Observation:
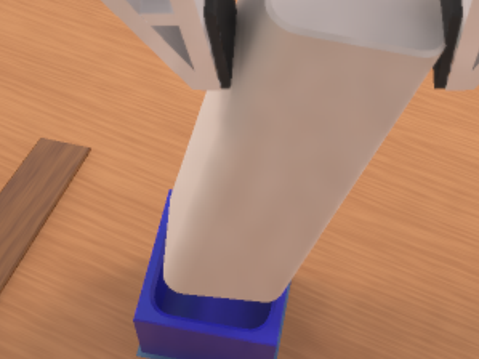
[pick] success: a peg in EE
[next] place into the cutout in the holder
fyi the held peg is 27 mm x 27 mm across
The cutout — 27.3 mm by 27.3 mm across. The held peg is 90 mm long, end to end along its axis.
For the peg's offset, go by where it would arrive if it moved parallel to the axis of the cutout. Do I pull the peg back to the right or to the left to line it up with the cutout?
left
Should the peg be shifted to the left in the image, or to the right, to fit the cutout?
It should be shifted to the left.
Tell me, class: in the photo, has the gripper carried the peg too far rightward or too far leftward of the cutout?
It has carried it too far rightward.
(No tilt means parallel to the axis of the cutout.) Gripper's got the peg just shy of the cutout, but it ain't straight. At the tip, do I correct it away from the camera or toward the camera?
Away
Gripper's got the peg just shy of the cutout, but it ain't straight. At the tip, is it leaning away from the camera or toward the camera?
Toward
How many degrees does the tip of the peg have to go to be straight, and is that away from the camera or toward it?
5°, away from the camera
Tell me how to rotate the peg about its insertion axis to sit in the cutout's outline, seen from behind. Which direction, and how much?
Clockwise, 9 degrees
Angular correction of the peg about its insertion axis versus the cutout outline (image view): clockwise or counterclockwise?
clockwise
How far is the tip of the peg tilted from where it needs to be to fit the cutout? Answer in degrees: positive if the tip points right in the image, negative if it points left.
-11°
